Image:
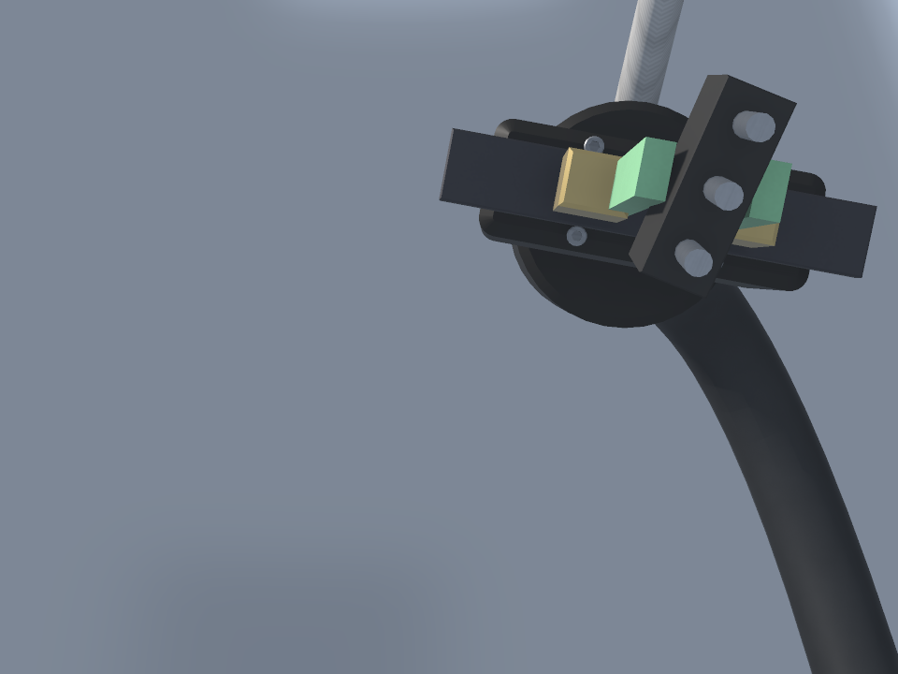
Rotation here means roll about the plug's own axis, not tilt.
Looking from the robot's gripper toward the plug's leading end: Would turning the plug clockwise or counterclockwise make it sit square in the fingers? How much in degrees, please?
12° clockwise
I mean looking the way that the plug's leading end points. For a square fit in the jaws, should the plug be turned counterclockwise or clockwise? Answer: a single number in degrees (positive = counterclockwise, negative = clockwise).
-12
